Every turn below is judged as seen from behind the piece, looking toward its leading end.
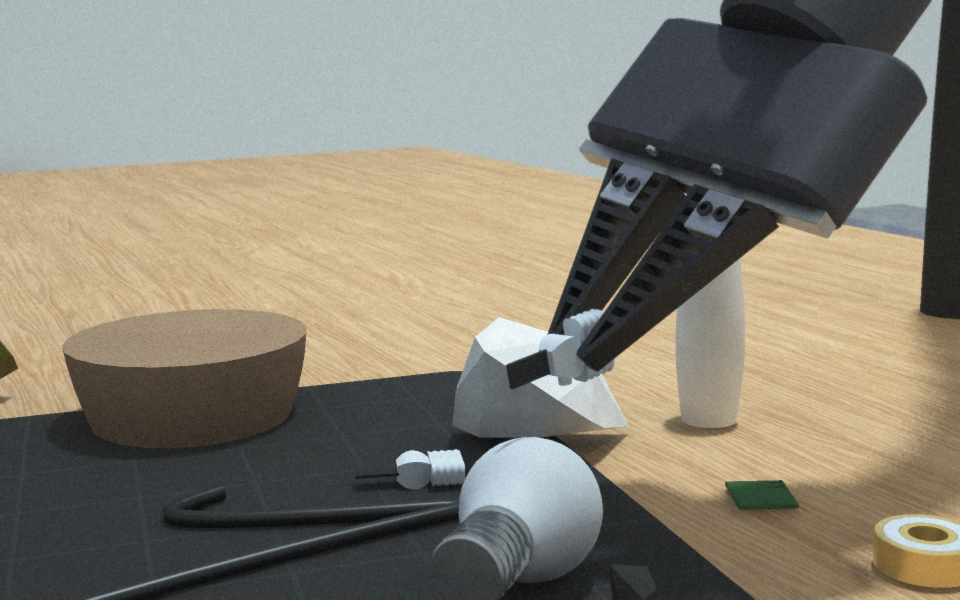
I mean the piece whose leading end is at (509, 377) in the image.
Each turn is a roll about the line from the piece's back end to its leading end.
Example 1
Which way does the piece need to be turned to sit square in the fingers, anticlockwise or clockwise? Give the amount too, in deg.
12° anticlockwise
